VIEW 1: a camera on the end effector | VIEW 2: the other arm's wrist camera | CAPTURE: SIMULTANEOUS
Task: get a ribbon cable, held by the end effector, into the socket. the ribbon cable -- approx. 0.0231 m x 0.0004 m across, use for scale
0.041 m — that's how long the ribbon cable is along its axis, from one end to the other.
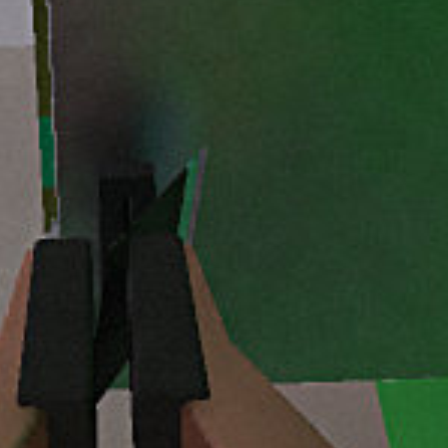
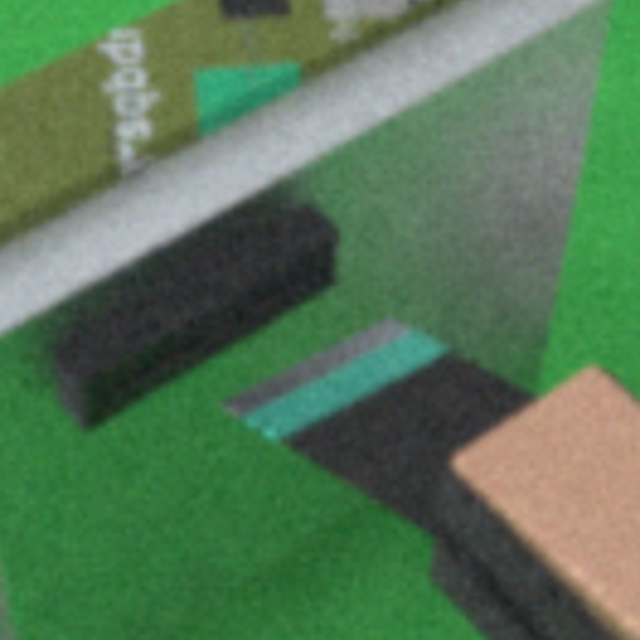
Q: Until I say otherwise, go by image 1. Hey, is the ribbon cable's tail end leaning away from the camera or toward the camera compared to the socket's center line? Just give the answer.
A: Toward

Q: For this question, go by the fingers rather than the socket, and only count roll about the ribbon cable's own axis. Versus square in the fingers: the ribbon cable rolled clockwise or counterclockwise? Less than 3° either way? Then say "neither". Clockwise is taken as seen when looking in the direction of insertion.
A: Clockwise

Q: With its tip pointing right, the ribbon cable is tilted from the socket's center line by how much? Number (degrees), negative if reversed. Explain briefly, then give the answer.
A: Tip at (195, 215)
30 mm back along its center line: (128, 297)
If it were straight, that would be at (216, 314)
The difference has a component of 84.4 px left
At about 7.84 px/mm, that's 84.4 / 7.84 = 10.8 mm
Its tail end leans asin(10.8 / 30) = 21° that way, so its tip points right
Answer: +21

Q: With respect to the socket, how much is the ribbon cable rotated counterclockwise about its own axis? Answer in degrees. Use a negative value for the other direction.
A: -9

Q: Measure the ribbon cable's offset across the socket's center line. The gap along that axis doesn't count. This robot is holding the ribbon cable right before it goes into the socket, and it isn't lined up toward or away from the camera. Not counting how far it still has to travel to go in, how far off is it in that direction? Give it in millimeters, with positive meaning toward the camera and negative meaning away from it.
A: +8.7 mm
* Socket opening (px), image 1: (128, 268)
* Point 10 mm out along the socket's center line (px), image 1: (130, 299)
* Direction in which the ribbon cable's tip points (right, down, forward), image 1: [0.34, -0.24, 0.91]
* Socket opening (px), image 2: (216, 331)
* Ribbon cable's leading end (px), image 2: (307, 360)
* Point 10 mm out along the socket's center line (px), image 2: (276, 396)
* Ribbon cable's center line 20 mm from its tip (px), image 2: (431, 430)
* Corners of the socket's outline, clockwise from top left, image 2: (118, 386), (309, 273), (309, 279), (119, 392)
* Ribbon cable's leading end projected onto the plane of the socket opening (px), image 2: (294, 346)
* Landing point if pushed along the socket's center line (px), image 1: (193, 208)
